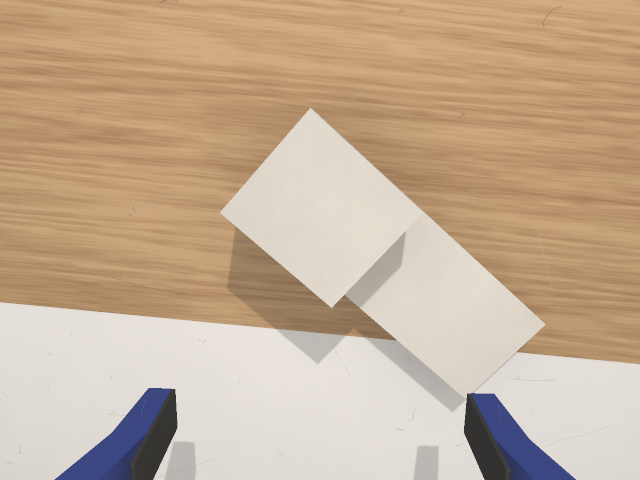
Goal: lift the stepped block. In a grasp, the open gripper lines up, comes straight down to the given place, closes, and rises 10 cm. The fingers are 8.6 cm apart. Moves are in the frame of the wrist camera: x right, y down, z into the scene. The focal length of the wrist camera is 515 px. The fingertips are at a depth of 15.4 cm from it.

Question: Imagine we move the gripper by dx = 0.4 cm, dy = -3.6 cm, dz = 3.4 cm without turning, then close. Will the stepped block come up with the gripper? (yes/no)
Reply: no
